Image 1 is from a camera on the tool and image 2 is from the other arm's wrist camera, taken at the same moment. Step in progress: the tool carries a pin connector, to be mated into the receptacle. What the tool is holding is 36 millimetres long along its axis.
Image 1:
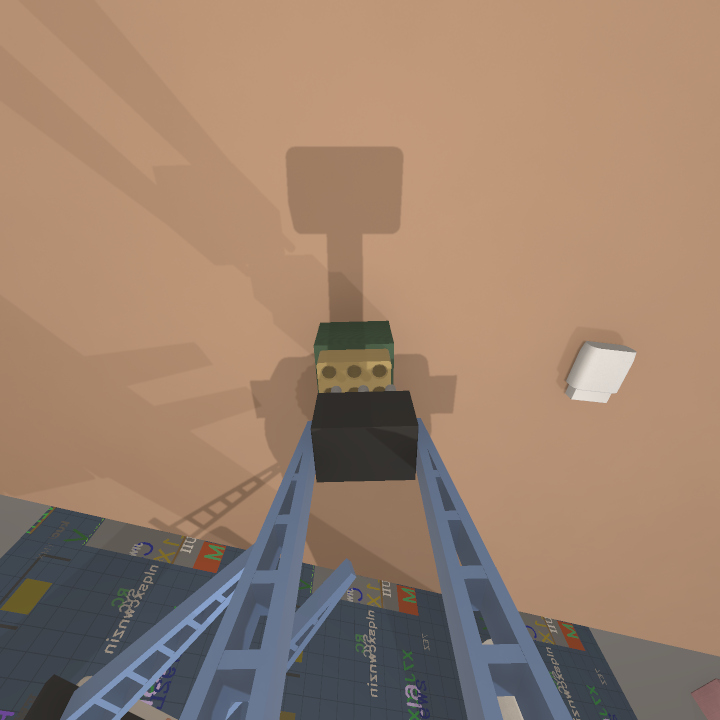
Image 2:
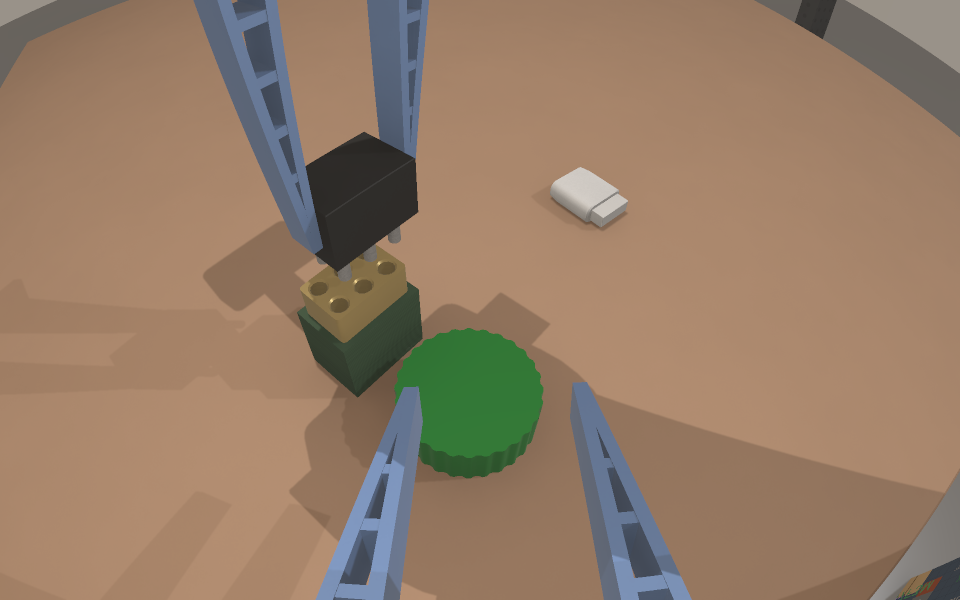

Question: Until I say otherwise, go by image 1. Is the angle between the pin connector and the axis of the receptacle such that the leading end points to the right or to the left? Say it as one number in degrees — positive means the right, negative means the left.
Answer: 0
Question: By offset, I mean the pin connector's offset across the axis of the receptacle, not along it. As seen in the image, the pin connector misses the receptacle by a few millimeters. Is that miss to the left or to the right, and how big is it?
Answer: To the right, 4.2 mm
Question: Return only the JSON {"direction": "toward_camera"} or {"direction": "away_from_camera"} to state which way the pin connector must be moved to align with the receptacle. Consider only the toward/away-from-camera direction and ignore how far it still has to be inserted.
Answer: {"direction": "toward_camera"}
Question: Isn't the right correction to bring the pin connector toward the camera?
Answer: Yes
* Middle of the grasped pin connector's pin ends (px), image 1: (363, 401)
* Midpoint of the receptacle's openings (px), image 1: (354, 383)
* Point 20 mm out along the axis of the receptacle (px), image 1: (354, 406)
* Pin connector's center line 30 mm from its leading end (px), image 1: (364, 445)
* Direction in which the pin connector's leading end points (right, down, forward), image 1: [-0.01, -0.44, 0.90]
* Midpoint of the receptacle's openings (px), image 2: (352, 277)
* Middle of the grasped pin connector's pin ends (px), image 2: (359, 249)
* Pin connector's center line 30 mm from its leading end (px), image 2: (348, 183)
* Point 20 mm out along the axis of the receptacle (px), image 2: (344, 238)
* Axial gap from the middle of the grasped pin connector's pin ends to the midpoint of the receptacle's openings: 12.8 mm
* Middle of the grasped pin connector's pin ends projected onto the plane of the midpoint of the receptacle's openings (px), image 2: (363, 273)
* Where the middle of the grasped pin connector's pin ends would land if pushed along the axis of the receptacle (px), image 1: (363, 386)
